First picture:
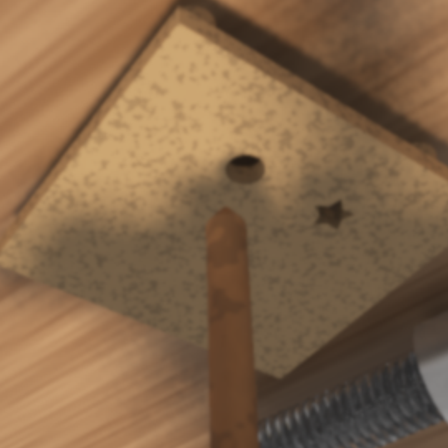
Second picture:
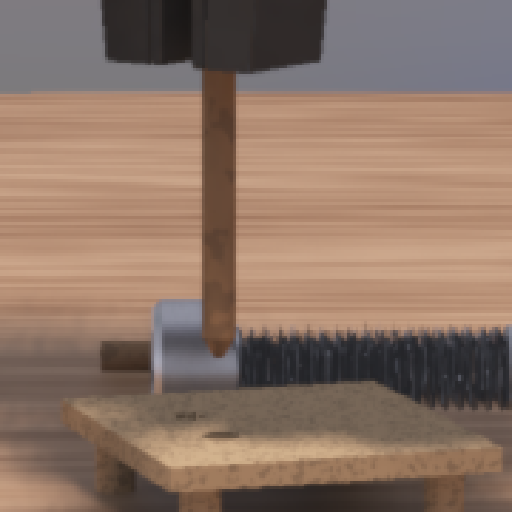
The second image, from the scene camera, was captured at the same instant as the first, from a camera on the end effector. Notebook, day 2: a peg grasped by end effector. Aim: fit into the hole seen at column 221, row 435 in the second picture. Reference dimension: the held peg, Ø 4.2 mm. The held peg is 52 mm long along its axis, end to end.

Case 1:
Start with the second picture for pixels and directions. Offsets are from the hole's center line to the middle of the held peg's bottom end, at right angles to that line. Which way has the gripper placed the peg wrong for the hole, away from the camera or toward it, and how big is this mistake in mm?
Toward the camera, 5 mm.
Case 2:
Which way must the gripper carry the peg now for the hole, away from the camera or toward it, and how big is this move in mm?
Away from the camera, 5 mm.
